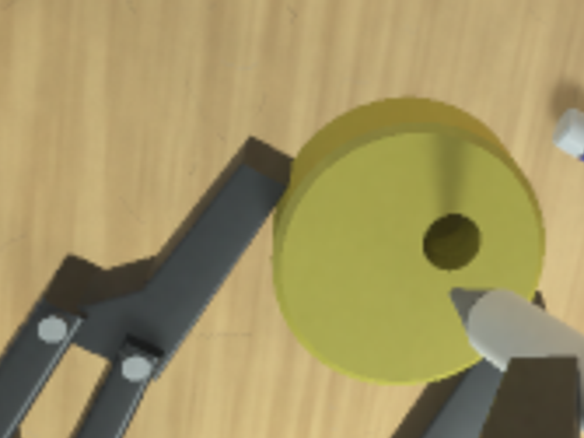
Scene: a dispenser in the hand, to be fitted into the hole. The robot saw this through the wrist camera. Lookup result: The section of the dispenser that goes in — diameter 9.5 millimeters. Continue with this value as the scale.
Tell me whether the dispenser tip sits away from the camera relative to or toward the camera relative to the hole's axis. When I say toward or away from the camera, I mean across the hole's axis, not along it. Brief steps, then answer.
Tip at [454, 293], hole at [452, 242]
Gap along the axis ≈ 3.6 mm
Pushed straight in, it lands at [451, 285]
Its miss has a component of 39.1 px away from the camera
Scale that way ≈ 5.47 px/mm
Offset = 39.1 / 5.47 = 7.1 mm
=> away
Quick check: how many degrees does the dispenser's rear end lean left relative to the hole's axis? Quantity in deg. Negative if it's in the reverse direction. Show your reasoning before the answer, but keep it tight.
Tip at [454, 293]
30 mm back along its center line: [533, 346]
If it were straight, that would be at [485, 374]
The difference has a component of 55.0 px right
At about 7.04 px/mm, that's 55.0 / 7.04 = 7.8 mm
Its rear end leans asin(7.8 / 30) = 15° that way, so its tip points left
=> -15
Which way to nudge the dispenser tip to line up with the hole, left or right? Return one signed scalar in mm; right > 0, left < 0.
2.7
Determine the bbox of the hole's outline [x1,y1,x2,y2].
[422, 214, 480, 270]
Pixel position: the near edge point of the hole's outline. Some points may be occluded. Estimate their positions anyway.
[441, 216]
